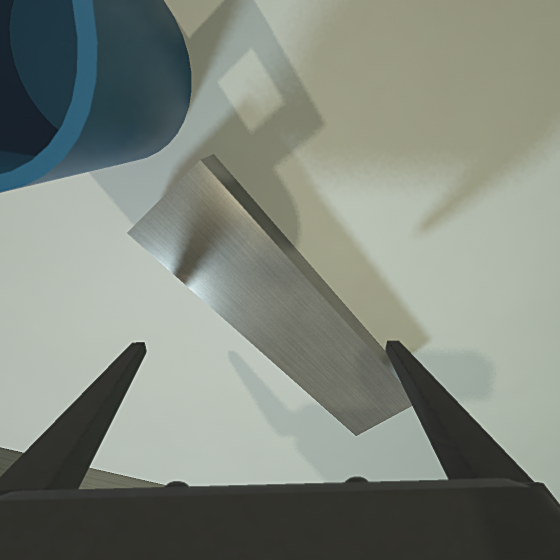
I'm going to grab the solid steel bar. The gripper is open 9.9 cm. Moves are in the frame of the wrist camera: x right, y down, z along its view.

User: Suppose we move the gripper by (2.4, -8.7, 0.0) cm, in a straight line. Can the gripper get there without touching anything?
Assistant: No

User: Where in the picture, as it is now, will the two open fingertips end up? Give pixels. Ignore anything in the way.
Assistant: (205, 133) and (443, 138)

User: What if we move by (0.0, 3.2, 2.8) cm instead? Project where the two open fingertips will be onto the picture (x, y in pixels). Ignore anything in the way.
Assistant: (170, 399) and (366, 396)

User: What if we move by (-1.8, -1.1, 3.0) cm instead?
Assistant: (136, 312) and (330, 312)

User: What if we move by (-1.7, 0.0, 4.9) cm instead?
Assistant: (153, 327) and (326, 326)
